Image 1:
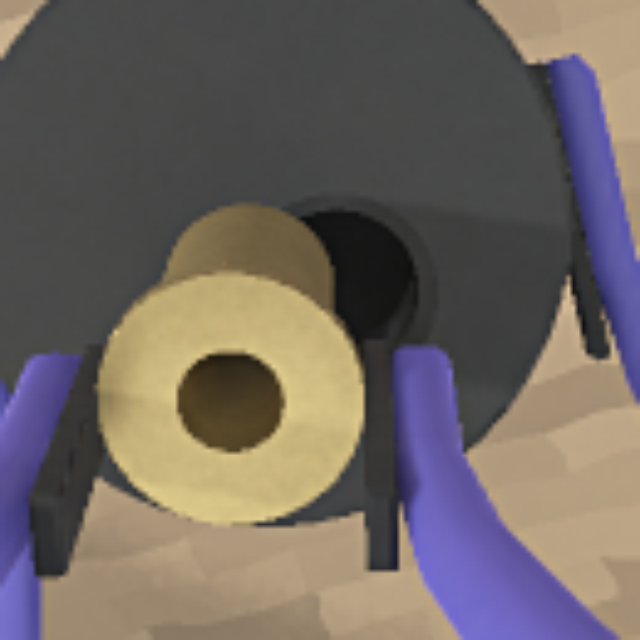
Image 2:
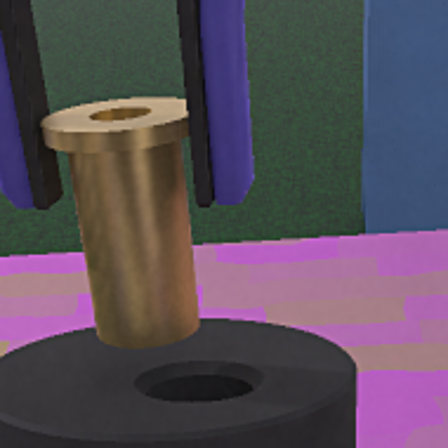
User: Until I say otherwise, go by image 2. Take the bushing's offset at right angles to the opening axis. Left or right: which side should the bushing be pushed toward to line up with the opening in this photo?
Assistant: right
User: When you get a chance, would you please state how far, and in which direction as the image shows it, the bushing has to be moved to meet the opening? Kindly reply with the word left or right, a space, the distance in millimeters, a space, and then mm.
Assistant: right 5.8 mm
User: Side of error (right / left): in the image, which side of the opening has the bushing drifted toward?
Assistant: Left
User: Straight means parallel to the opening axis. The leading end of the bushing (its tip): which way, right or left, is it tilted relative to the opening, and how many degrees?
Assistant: Right, 3°
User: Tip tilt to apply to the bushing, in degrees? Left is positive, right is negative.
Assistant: +3°
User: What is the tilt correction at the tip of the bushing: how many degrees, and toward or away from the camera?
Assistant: 7° toward the camera
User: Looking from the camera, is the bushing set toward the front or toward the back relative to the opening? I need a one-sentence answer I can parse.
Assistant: It is set toward the back.
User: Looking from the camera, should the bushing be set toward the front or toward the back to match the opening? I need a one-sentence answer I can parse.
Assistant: It should be set toward the front.
